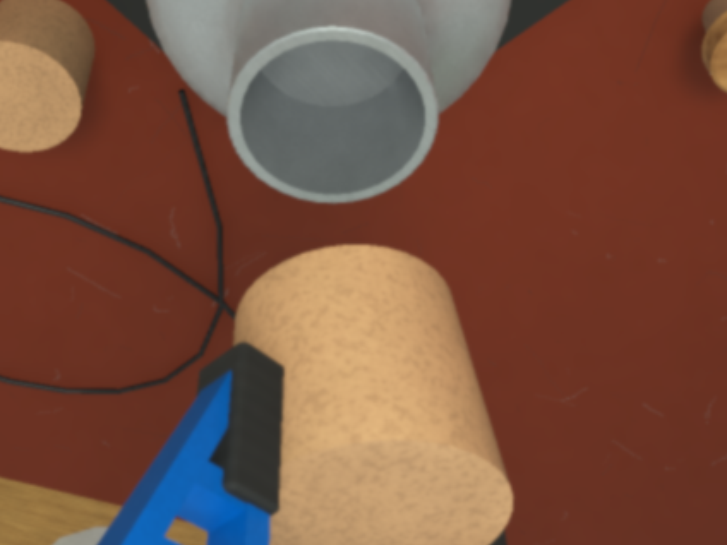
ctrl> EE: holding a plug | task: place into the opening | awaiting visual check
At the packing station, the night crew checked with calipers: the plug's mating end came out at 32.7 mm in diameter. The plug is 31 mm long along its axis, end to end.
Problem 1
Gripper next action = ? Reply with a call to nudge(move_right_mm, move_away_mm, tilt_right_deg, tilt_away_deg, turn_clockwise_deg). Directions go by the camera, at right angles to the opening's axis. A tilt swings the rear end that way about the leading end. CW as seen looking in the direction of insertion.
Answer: nudge(-1.2, -0.1, -4, -4, 0)
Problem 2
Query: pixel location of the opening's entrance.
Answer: [333, 121]
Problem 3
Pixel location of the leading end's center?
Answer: [345, 321]
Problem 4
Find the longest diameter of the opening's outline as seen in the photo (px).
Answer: 185
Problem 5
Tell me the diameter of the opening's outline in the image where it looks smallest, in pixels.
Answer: 153
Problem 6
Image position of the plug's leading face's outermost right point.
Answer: [453, 313]
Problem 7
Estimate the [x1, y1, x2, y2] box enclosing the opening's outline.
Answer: [240, 40, 425, 194]
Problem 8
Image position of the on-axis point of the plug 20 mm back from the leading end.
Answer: [359, 444]
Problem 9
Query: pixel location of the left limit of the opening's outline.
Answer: [240, 123]
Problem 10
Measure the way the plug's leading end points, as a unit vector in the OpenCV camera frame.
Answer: [-0.13, -0.67, 0.73]
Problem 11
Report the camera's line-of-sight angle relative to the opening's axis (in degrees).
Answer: 34
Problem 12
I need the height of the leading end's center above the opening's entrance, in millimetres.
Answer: 50.3
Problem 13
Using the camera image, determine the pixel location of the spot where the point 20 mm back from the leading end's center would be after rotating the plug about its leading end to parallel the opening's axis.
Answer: [349, 437]
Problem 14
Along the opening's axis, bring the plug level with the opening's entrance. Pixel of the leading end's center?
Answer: [340, 122]
